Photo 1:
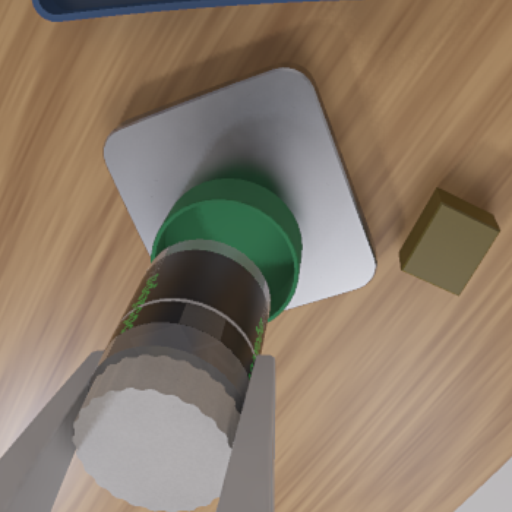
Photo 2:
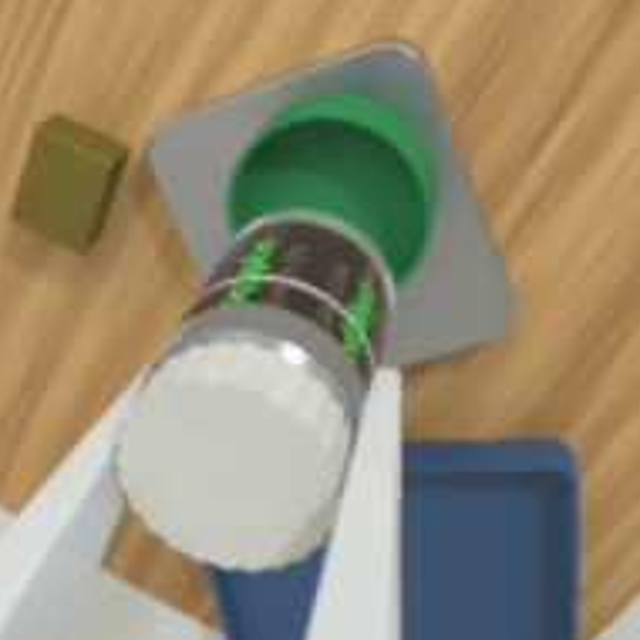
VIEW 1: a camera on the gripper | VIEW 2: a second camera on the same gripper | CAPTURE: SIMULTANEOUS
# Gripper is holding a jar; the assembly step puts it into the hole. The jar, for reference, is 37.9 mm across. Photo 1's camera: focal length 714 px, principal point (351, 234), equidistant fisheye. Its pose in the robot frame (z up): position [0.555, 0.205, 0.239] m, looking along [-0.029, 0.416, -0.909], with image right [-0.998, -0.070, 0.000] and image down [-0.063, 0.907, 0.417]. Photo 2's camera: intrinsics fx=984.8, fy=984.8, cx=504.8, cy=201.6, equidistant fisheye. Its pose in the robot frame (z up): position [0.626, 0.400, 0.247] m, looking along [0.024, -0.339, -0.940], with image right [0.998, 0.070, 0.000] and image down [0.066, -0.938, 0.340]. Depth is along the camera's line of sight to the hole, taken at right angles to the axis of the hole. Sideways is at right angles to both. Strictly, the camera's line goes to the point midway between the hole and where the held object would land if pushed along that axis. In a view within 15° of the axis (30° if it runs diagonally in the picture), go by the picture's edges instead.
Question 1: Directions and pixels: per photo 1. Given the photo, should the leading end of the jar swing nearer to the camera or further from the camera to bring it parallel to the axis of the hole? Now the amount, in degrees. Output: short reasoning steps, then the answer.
If it were straight, the jar would be seen about 32° from end-on
It's seen about 32° from end-on
Its rear end leans 32 - 32 = 0°
Answer: 0°
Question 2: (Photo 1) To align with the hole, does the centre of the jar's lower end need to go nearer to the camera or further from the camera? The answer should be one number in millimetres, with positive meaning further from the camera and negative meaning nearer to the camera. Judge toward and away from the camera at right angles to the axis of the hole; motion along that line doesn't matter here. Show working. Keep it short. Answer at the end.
Photo 1: leading end at (207, 294), hole at (223, 268)
Photo 2: leading end at (307, 289), hole at (327, 214)
Let g be the gap along the axis, d the offset away from photo 1's camera, and s the offset to the right in photo 1
s ≈ -2.2 mm
In photo 1 it looks 8.8 mm out along the axis: 0.49 g + 0.87 d + 0.01 s = 8.8
In photo 2 it looks 16.4 mm out along the axis: 0.39 g - 0.92 d + 0.09 s = 16.4
Solving: g = 28.5 mm, d = -5.9 mm
Answer: +5.9
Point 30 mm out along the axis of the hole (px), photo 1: (207, 315)
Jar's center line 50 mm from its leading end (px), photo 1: (170, 399)
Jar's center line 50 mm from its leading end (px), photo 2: (254, 413)
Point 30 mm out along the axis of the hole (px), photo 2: (304, 264)
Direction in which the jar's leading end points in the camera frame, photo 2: [0.00, -0.34, 0.94]
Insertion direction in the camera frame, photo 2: [0.00, -0.34, 0.94]
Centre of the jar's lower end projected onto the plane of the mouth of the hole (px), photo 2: (329, 239)
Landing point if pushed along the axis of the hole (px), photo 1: (222, 251)
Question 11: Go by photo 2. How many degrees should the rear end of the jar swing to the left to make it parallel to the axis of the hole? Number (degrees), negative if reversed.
0
